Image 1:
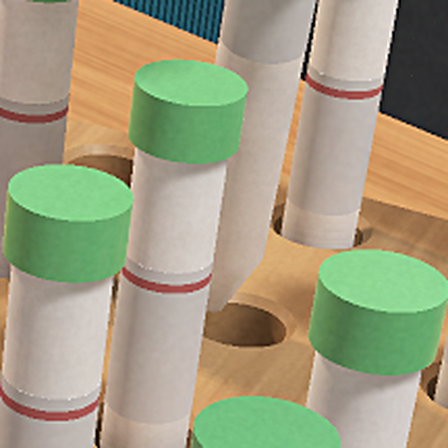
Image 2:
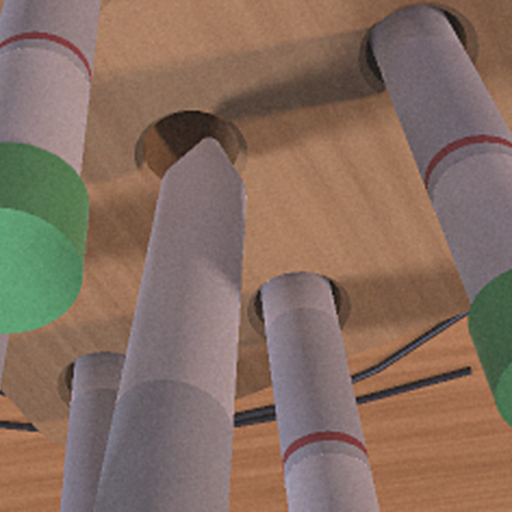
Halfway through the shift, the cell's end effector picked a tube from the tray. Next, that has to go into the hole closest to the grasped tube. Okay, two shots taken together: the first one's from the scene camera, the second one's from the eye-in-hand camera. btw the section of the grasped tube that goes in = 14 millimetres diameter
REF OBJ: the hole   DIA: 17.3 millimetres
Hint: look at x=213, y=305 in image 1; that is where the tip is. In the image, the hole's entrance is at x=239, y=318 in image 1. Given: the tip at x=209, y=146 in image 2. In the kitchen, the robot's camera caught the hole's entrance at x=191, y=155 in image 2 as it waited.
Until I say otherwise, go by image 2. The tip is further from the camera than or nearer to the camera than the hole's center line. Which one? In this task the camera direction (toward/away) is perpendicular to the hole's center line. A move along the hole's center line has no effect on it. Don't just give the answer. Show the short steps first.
Image 2: tip at x=209, y=146, hole at x=191, y=155
Image 1: tip at x=213, y=305, hole at x=239, y=318
Let g be the gap along the axis, d the offset away from image 2's camera, and s the offset to the right in image 2
s ≈ 3.4 mm
In image 2 it looks -1.4 mm out along the axis: 0.66 g + 0.75 d - 0.01 s = -1.4
In image 1 it looks -4.9 mm across the axis (right is positive): 0.67 d - 0.74 s = -4.9
Solving: g = 2.0 mm, d = -3.6 mm
Answer: nearer
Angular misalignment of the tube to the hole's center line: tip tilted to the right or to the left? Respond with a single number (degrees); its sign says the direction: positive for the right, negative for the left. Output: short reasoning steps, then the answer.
Tip at x=209, y=146
50 mm back along its center line: x=176, y=397
If it were straight, that would be at x=232, y=426
The difference has a component of 53.6 px to the left
At about 8.22 px/mm, that's 53.6 / 8.22 = 6.5 mm
Its rear end leans asin(6.5 / 50) = 7° that way, so its tip points to the right
Answer: 7
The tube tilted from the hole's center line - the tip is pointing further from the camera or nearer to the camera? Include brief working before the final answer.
If it were straight, the tube would be seen about 41° from end-on
It's seen about 36° from end-on
Its rear end leans 41 - 36 = 5° nearer to the camera, so its tip points further from the camera
Answer: further
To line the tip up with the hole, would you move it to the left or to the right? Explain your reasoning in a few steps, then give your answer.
Tip at x=209, y=146, hole at x=191, y=155
Gap along the axis ≈ 2.0 mm
Pushed straight in, it lands at x=209, y=138
Its miss has a component of 19.0 px to the right
Scale that way ≈ 5.61 px/mm
Offset = 19.0 / 5.61 = 3.4 mm
Answer: left
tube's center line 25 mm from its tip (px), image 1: x=235, y=188
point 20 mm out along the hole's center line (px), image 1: x=255, y=216
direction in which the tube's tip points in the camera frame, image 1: [-0.10, 0.71, 0.70]
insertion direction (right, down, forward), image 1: [-0.09, 0.81, 0.57]
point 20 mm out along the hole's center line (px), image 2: x=195, y=243
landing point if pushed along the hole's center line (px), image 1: x=211, y=315
